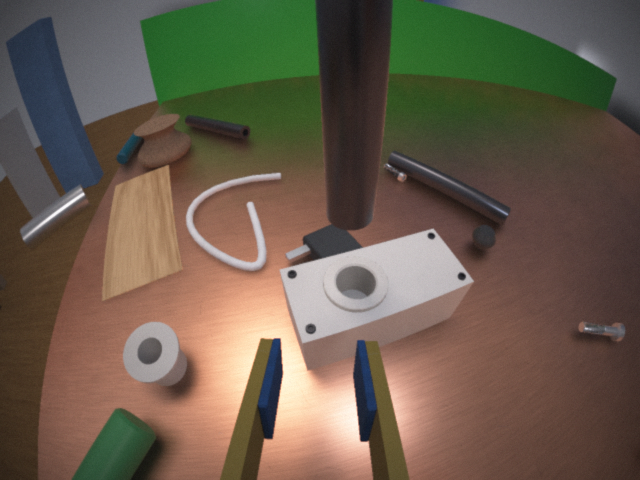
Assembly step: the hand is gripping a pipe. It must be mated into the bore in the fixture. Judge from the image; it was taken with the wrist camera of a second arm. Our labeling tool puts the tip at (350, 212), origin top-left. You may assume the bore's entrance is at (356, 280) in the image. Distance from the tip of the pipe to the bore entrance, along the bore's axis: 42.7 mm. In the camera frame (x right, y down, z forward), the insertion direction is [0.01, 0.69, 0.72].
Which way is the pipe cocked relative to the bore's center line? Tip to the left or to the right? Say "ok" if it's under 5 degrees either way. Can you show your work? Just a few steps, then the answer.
Tip at (350, 212)
50 mm back along its center line: (353, 89)
If it were straight, that would be at (357, 83)
The difference has a component of 3.0 px to the left
At about 3.53 px/mm, that's 3.0 / 3.53 = 0.8 mm
Its tail end leans asin(0.8 / 50) = 1° that way, so its tip points to the right
Final answer: ok
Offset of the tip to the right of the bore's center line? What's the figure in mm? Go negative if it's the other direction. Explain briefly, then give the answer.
Tip at (350, 212), bore at (356, 280)
Gap along the axis ≈ 42.7 mm
Pushed straight in, it lands at (344, 277)
Its miss has a component of 11.9 px to the left
Scale that way ≈ 2.01 px/mm
Offset = 11.9 / 2.01 = 5.9 mm
Final answer: -5.9
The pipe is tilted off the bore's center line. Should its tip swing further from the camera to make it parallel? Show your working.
If it were straight, the pipe would be seen about 50° from end-on
It's seen about 44° from end-on
Its tail end leans 50 - 44 = 6° nearer to the camera, so its tip points further from the camera
Final answer: No
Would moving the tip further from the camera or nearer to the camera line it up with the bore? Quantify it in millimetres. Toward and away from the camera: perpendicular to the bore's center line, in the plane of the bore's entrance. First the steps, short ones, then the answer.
Tip at (350, 212), bore at (356, 280)
Gap along the axis ≈ 42.7 mm
Pushed straight in, it lands at (344, 277)
Its miss has a component of 1.5 px further from the camera
Scale that way ≈ 1.62 px/mm
Offset = 1.5 / 1.62 = 0.9 mm
Final answer: Nearer, 0.9 mm
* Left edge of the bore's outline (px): (336, 278)
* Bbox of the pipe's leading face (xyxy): [326, 196, 373, 230]
